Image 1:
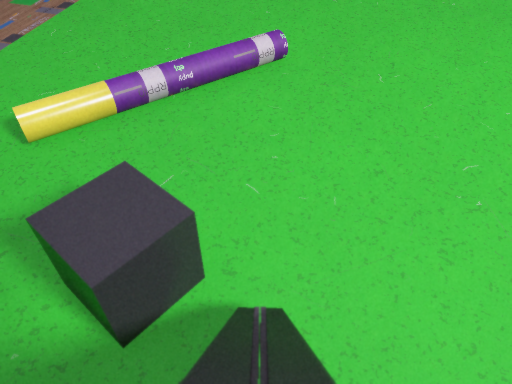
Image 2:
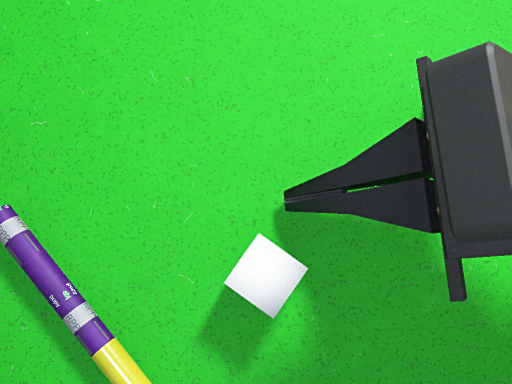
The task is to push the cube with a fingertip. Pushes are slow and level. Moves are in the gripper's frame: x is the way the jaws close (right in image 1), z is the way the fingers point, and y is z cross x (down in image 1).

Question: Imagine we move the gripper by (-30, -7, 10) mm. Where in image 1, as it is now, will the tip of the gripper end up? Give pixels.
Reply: (160, 280)

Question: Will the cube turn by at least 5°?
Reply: No
